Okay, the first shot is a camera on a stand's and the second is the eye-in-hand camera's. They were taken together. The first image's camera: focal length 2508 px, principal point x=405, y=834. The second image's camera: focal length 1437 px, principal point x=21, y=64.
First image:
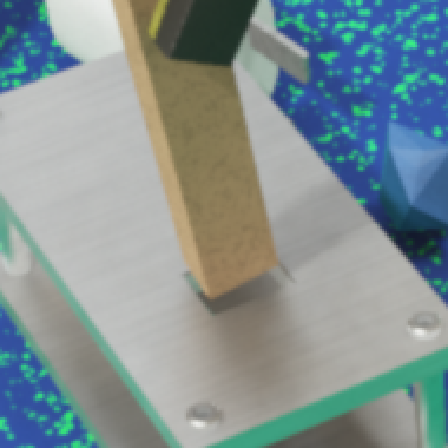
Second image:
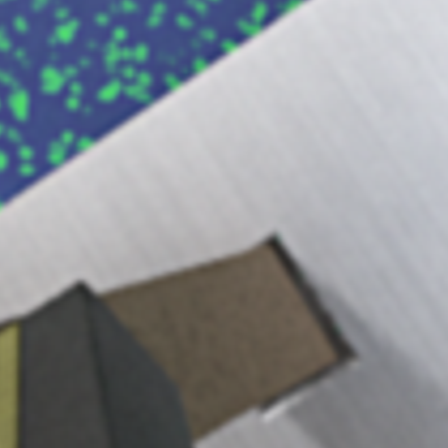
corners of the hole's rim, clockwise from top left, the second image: x=184, y=292, x=275, y=235, x=356, y=360, x=263, y=416
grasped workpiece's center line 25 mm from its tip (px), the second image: x=170, y=365
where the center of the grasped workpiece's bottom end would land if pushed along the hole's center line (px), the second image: x=268, y=318
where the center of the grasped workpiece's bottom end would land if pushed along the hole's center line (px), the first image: x=233, y=278
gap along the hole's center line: 3 mm
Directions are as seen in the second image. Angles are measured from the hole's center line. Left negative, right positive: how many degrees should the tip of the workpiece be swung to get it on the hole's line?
-10°
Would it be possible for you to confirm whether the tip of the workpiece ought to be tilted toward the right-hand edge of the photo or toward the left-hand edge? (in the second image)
It ought to be tilted toward the left-hand edge.
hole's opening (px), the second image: x=269, y=326
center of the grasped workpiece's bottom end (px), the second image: x=263, y=324
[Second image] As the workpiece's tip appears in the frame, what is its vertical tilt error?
Tip tilted down
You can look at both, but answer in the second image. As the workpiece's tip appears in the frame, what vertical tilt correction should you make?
Tip tilted up
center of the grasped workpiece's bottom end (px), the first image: x=231, y=263
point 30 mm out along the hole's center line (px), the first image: x=218, y=127
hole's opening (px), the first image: x=238, y=278
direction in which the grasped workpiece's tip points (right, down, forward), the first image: [0.10, 0.44, 0.89]
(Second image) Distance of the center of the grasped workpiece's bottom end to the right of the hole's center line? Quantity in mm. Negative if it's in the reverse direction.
0
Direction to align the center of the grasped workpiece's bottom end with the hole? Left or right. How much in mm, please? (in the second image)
0 mm
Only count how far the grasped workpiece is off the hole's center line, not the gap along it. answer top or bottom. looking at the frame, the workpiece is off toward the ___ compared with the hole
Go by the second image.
top
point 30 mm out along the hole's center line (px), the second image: x=220, y=397
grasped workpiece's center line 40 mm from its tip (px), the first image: x=186, y=88
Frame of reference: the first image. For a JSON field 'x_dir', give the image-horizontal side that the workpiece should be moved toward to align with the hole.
right
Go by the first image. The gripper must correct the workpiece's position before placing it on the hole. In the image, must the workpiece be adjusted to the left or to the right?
To the right
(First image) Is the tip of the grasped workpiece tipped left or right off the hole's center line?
right
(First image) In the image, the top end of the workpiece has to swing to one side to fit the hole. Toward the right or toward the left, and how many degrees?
Toward the right, 4°
